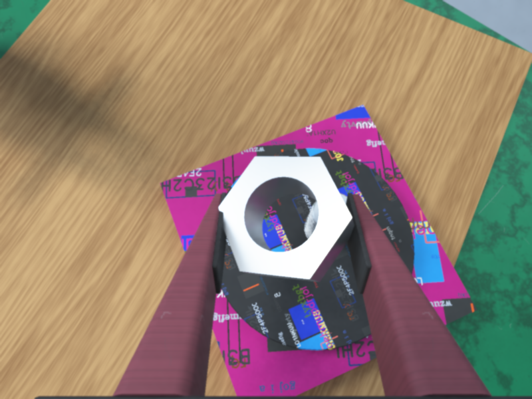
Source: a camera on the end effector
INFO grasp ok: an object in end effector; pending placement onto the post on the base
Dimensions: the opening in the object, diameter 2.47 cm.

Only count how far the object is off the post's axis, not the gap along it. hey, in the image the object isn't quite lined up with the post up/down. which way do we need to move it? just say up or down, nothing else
up
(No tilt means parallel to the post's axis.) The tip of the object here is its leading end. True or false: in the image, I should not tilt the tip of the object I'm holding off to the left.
False
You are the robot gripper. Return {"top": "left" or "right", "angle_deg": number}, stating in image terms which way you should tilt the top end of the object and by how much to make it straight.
{"top": "right", "angle_deg": 17}
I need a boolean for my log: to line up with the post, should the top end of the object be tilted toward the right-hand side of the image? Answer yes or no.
yes
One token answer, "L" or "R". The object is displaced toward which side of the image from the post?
L
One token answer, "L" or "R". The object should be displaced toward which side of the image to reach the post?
R
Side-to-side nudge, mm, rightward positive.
25 mm
